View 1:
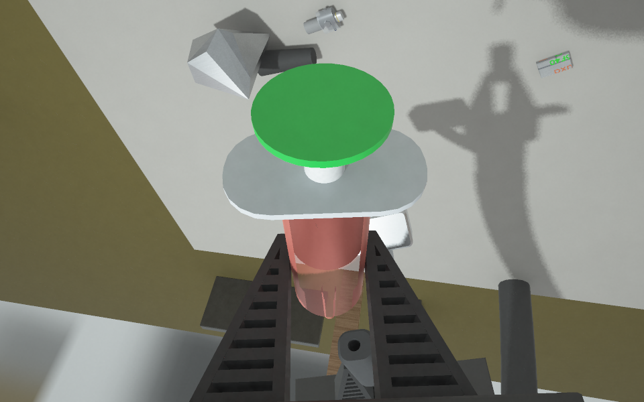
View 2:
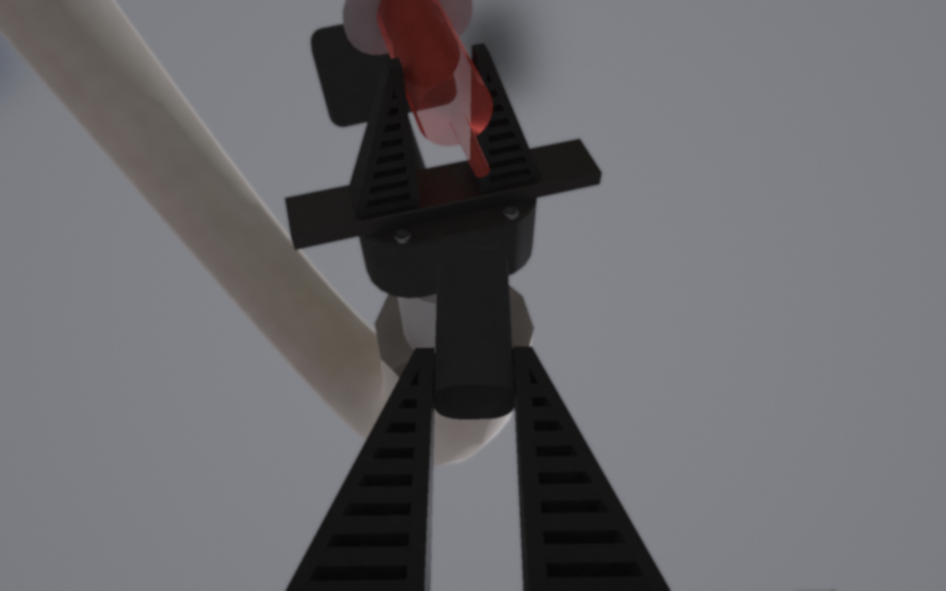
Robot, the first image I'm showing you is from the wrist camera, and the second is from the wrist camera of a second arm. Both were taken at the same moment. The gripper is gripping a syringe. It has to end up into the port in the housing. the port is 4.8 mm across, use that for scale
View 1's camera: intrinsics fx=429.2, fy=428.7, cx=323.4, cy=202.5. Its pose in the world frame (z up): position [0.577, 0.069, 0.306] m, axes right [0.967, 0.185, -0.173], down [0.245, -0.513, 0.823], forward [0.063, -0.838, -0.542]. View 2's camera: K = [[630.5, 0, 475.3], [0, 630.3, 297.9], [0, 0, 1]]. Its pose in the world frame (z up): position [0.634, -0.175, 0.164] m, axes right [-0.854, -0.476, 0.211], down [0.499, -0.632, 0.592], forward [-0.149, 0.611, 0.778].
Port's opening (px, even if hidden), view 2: (475, 263)
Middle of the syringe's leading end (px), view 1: (329, 313)
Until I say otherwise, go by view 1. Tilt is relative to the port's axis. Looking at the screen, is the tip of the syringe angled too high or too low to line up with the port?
Too high
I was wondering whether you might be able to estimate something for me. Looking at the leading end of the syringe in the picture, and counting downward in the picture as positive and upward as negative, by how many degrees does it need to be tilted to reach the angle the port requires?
+2°
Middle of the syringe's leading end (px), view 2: (482, 171)
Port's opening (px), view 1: (354, 344)
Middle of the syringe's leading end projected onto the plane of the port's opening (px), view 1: (348, 339)
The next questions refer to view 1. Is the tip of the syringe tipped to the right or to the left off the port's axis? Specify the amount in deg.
16 deg left
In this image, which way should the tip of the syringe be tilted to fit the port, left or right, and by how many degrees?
Right, 16 degrees
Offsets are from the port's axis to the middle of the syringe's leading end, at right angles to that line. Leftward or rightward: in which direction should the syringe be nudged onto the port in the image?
Rightward
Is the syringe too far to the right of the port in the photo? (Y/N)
N
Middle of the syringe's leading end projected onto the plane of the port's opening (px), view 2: (484, 256)
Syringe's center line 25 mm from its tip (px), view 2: (452, 108)
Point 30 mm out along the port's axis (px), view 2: (473, 164)
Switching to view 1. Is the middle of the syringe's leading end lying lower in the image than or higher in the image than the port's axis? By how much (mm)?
2 mm higher
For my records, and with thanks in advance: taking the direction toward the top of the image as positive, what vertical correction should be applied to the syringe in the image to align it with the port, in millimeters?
-2 mm
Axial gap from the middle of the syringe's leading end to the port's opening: 25 mm
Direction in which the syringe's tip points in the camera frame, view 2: [0.29, 0.75, -0.60]
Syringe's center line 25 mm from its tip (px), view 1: (328, 281)
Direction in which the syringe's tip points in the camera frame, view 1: [0.02, 0.58, 0.81]
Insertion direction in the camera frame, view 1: [0.30, 0.58, 0.76]
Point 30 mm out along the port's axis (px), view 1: (331, 313)
